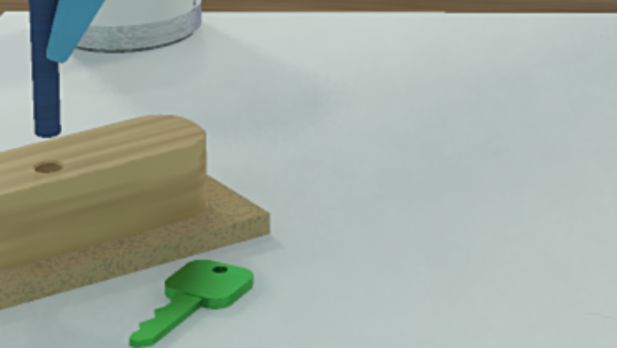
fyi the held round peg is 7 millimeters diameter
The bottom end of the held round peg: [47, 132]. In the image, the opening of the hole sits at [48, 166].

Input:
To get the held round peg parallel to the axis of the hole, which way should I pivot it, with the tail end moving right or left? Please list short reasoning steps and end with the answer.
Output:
Tip at [47, 132]
30 mm back along its center line: [43, 22]
If it were straight, that would be at [39, 18]
The difference has a component of 3.7 px right
At about 4.04 px/mm, that's 3.7 / 4.04 = 0.9 mm
Its tail end leans asin(0.9 / 30) = 2° that way, so its tip points left
Answer: Left
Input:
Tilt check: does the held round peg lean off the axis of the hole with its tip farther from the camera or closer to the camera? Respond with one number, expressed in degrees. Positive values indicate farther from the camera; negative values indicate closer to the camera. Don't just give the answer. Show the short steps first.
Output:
Tip at [47, 132]
30 mm back along its center line: [43, 22]
If it were straight, that would be at [39, 18]
The difference has a component of 3.3 px closer to the camera
At about 1.22 px/mm, that's 3.3 / 1.22 = 2.7 mm
Its tail end leans asin(2.7 / 30) = 5° that way, so its tip points farther from the camera
Answer: 5
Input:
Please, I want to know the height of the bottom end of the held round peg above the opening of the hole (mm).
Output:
8.8 mm
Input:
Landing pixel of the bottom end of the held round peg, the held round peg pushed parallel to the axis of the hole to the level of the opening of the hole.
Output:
[49, 163]
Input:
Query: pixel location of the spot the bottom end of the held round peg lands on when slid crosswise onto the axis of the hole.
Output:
[46, 134]
